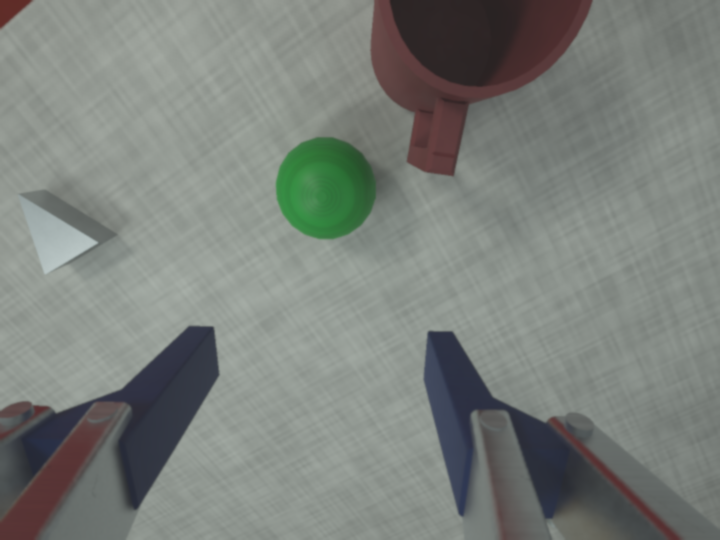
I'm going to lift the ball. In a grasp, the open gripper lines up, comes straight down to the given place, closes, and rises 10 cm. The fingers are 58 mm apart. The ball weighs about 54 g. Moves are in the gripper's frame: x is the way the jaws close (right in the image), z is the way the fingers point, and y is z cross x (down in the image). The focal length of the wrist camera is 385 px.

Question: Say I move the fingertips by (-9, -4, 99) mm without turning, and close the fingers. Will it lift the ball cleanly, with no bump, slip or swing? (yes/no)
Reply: no
